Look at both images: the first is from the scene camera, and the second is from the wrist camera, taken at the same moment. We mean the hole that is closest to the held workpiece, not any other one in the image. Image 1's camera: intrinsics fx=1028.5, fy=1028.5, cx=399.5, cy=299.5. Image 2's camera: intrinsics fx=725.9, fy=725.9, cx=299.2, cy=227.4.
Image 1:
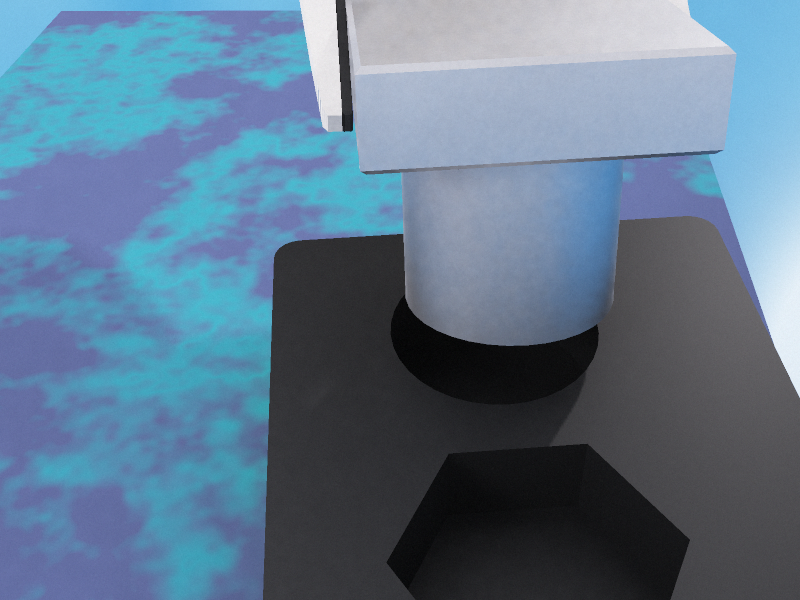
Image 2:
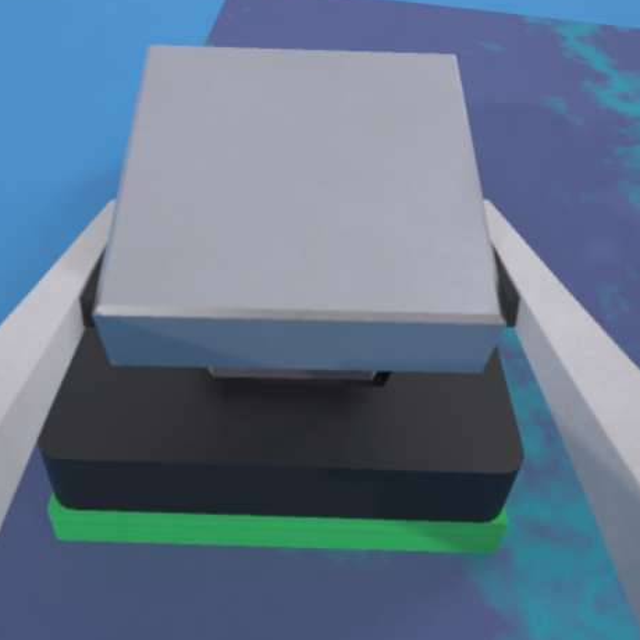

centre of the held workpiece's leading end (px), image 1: (508, 291)
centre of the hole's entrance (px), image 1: (493, 327)
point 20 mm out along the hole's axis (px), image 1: (497, 251)
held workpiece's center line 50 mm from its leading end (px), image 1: (513, 42)
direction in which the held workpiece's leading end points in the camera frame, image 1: [0.03, 0.87, 0.49]
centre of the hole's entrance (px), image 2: (305, 342)
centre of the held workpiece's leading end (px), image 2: (293, 329)
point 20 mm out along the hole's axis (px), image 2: (309, 280)
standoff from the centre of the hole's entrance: 7 mm
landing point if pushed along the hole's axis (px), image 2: (292, 350)
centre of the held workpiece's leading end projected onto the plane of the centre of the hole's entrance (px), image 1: (506, 317)
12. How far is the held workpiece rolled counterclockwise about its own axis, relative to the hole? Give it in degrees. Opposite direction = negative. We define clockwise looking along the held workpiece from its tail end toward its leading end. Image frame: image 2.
1
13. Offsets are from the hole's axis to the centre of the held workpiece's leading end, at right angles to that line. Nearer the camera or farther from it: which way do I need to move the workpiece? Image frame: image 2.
Farther from it.
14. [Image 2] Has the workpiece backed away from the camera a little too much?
No
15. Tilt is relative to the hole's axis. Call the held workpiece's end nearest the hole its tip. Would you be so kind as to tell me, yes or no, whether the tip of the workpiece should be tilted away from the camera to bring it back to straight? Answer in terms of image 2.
No
